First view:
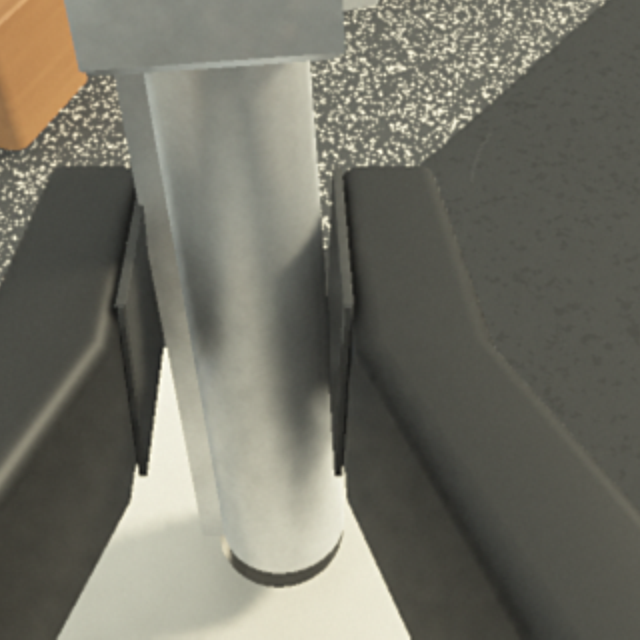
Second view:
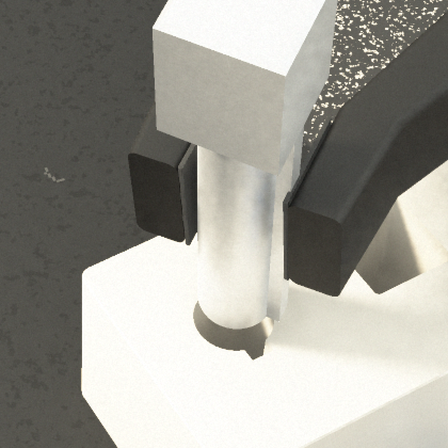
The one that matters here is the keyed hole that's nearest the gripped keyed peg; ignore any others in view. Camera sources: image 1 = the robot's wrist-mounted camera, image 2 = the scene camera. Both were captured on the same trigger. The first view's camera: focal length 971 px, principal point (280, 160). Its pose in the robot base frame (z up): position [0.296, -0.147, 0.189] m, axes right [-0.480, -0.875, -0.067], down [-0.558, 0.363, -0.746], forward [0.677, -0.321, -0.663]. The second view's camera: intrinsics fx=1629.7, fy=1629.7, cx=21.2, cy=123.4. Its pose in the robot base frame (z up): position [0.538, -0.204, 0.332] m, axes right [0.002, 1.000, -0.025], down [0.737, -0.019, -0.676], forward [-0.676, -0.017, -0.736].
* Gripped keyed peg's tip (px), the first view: (283, 519)
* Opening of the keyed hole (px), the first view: (281, 526)
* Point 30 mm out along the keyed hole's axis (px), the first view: (262, 384)
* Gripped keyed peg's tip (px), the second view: (236, 294)
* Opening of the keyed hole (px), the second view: (233, 317)
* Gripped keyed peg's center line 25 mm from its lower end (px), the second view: (238, 230)
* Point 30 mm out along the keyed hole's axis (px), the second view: (245, 218)
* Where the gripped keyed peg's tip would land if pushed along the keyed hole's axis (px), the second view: (234, 309)
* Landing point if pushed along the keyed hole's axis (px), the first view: (286, 539)
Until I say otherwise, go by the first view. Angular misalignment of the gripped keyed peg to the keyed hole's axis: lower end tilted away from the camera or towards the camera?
Towards
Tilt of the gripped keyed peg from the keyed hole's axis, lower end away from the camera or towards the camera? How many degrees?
10 degrees towards
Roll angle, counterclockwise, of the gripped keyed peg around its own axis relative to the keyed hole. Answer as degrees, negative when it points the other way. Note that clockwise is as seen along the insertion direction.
33
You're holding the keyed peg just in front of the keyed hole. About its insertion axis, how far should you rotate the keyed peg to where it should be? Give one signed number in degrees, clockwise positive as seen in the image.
+33°
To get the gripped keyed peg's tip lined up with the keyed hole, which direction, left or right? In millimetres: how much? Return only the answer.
0.4 mm left
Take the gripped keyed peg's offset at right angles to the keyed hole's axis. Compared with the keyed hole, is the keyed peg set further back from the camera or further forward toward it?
Further forward
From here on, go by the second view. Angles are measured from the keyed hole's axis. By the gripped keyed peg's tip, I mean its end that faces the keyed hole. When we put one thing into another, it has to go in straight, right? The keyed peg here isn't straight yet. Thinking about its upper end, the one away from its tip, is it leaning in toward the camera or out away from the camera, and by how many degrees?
In toward the camera, 10 degrees.
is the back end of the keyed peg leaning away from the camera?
no
